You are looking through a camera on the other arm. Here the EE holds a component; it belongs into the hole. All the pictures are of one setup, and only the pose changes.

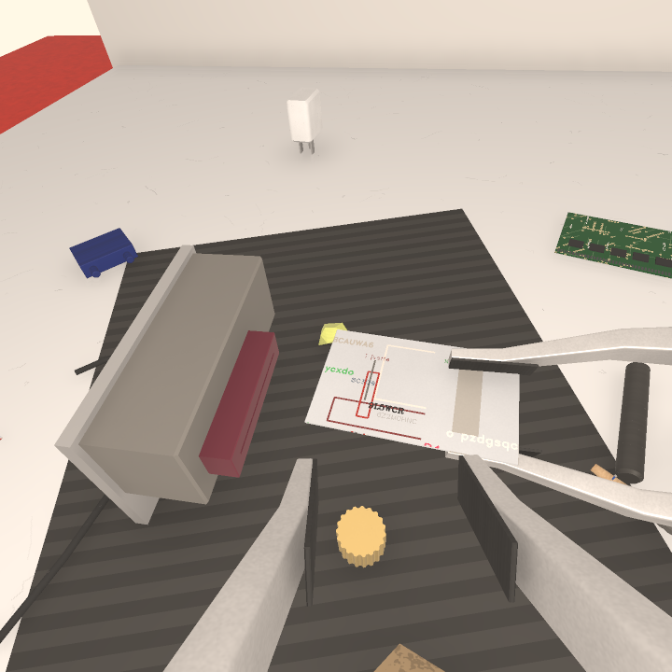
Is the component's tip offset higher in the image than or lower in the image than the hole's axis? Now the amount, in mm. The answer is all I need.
higher, 15 mm
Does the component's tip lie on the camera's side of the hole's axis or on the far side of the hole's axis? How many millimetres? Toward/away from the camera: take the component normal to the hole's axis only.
far side, 9 mm
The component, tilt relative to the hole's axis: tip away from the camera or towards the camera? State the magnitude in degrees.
away, 4°
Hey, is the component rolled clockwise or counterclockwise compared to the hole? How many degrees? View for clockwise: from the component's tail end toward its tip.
counterclockwise, 1°
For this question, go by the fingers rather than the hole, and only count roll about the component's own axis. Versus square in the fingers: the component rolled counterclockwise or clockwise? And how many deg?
clockwise, 19°

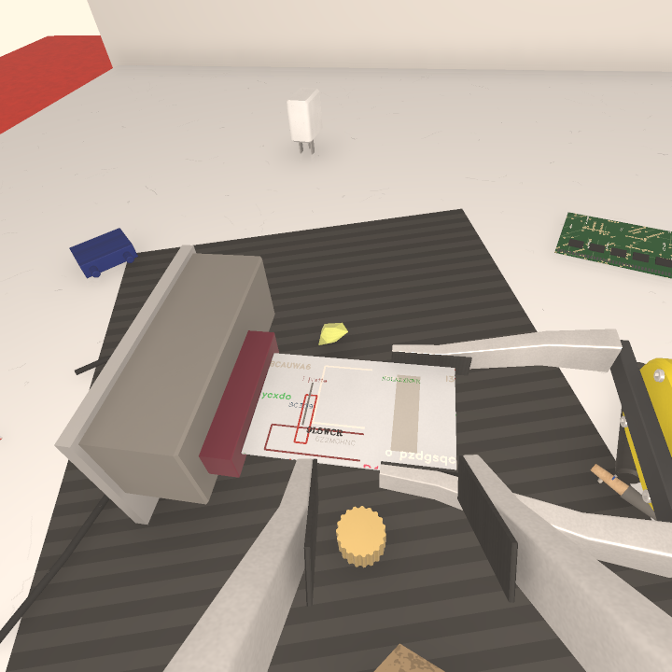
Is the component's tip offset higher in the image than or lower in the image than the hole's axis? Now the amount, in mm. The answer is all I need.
0 mm
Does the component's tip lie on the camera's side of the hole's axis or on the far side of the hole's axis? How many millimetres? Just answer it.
0 mm
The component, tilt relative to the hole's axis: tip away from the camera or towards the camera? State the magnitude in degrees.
0°
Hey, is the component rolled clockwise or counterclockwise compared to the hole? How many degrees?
0°
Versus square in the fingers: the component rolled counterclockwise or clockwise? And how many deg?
0°

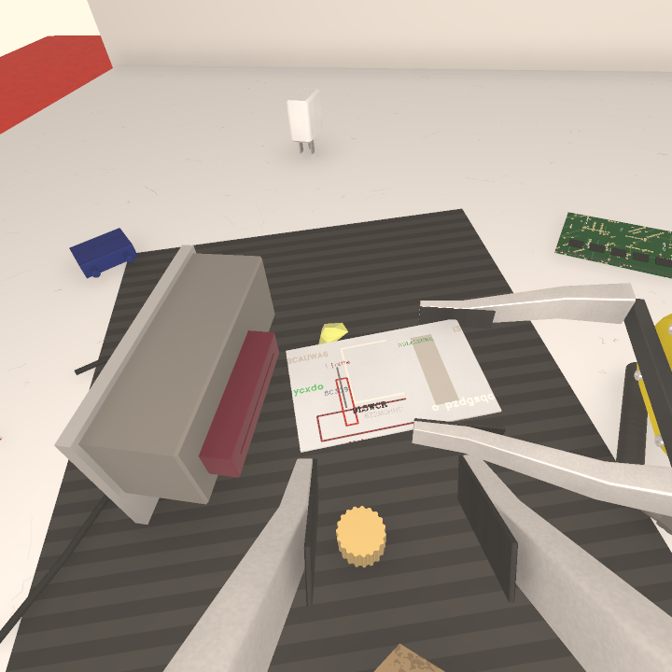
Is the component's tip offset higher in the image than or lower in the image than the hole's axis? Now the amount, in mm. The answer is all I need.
higher, 2 mm
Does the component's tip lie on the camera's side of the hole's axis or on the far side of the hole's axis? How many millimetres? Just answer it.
far side, 2 mm
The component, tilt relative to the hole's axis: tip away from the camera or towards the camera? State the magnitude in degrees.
towards, 10°
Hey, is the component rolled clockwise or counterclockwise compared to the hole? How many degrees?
counterclockwise, 3°
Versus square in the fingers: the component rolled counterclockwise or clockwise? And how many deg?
0°
